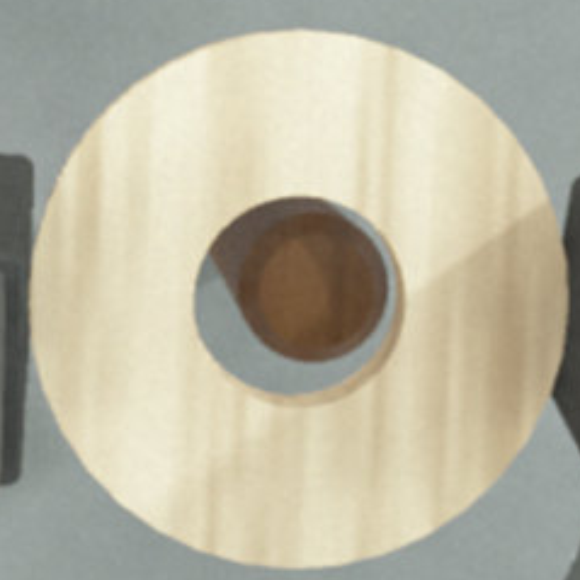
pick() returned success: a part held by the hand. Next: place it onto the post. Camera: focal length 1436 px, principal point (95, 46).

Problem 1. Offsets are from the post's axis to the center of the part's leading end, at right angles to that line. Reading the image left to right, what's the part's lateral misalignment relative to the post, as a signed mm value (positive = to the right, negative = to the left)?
-2.7 mm
